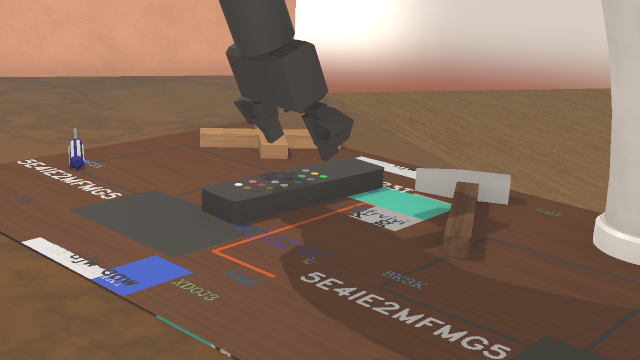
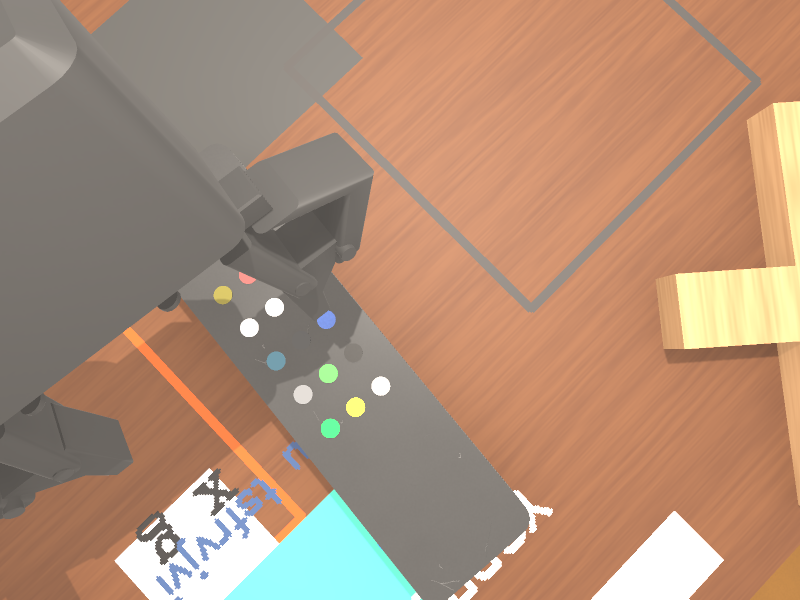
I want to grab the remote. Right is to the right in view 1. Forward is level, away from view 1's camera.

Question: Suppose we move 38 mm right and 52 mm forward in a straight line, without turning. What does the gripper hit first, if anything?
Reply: Nothing
